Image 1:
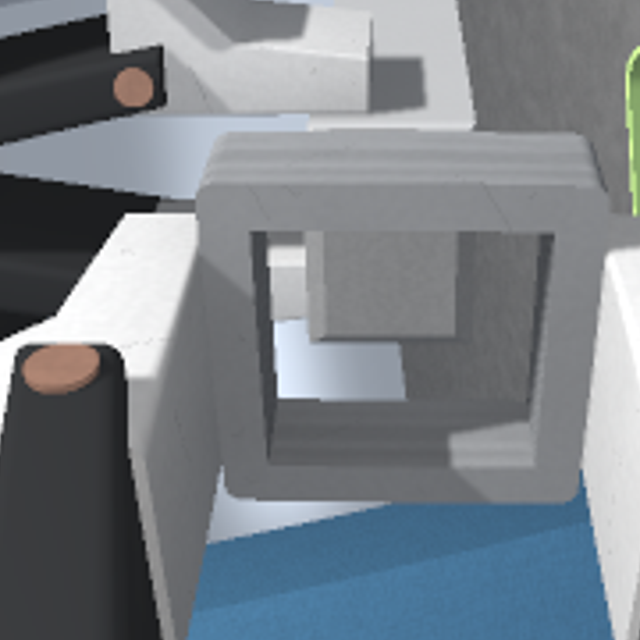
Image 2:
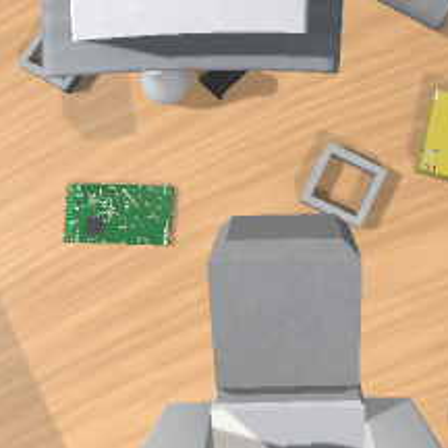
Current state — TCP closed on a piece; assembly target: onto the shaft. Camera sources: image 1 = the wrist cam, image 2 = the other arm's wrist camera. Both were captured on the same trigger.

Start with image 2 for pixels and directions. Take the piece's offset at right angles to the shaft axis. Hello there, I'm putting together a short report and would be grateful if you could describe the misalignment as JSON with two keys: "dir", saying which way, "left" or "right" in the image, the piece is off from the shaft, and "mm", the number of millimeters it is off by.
{"dir": "left", "mm": 8.9}
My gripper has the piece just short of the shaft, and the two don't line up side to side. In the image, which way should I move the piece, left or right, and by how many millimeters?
Right, 8.9 mm
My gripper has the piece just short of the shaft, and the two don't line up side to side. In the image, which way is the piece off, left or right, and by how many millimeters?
Left, 8.9 mm
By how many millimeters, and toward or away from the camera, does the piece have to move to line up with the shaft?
1.8 mm toward the camera.
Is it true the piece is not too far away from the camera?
No
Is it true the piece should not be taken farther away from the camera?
Yes
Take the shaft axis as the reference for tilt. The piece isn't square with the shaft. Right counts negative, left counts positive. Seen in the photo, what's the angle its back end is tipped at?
-3°
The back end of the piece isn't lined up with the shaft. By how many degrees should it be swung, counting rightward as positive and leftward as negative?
-3°
